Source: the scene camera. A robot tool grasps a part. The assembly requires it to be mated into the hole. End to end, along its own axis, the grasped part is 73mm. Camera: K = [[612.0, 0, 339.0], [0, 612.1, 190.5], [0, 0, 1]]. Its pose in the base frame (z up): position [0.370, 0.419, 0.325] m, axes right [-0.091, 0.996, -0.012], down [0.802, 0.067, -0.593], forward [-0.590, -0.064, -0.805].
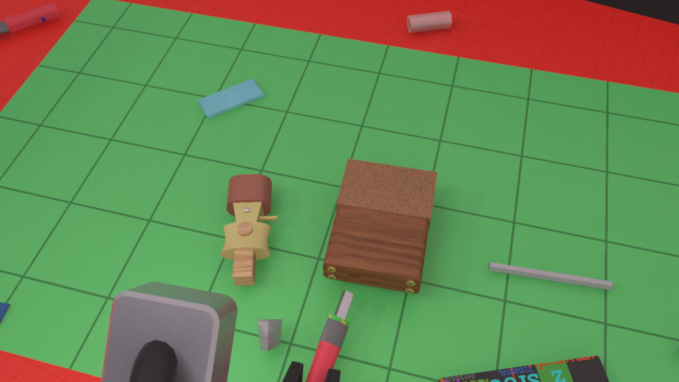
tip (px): [348, 292]
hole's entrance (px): [355, 276]
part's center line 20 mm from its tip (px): [336, 326]
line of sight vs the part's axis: 72°
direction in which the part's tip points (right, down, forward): [0.34, -0.83, 0.45]
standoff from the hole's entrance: 10.6 mm
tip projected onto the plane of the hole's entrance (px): [352, 276]

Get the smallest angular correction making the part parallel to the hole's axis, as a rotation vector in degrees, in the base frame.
[-1, -7, 8]

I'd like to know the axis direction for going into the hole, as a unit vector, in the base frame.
[-0.99, 0.11, 0.00]

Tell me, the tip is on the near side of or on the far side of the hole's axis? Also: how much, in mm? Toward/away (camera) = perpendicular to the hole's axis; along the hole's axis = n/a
0.2 mm to the far side

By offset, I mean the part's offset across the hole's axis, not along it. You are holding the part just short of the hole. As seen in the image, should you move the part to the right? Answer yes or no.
Yes

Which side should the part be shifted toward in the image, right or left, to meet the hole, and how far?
Right, 1.5 mm

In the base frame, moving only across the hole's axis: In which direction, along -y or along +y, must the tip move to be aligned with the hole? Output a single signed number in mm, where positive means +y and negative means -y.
1.5

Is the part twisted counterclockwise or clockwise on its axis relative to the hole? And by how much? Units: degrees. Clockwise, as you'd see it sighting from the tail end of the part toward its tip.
Unclear from this view: somewhere between 35° clockwise and 3° counterclockwise. A closer look or another angle would help.

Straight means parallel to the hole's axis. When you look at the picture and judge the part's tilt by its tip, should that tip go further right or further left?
The tip should go further left.

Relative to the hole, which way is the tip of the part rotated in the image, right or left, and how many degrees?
Right, 7 degrees

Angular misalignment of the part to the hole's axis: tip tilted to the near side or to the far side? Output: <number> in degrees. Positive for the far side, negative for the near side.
-8

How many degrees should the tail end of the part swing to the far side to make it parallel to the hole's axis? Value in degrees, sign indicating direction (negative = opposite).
-8
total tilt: 11°
